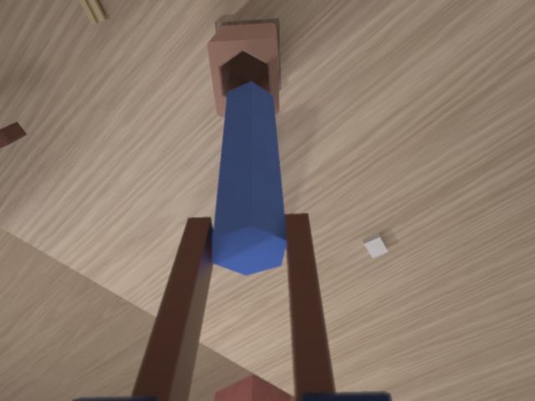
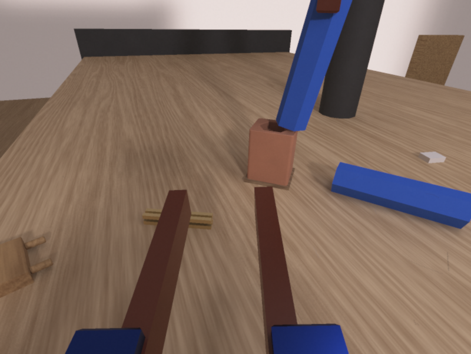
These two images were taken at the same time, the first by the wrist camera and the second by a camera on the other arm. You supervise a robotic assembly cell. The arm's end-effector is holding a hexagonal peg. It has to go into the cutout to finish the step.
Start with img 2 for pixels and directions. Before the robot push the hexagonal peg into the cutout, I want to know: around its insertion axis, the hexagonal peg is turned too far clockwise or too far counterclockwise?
Too far clockwise

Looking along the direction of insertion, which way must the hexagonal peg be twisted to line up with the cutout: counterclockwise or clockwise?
counterclockwise

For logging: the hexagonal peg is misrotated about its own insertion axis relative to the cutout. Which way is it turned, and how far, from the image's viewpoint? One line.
clockwise 9 degrees

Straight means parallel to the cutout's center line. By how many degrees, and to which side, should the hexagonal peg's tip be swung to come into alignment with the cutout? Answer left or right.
10 degrees, right

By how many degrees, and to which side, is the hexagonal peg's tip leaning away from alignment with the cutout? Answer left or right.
10 degrees, left

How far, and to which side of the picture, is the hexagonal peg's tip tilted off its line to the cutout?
10° to the left

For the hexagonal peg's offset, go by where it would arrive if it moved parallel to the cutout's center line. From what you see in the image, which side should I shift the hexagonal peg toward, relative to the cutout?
The left
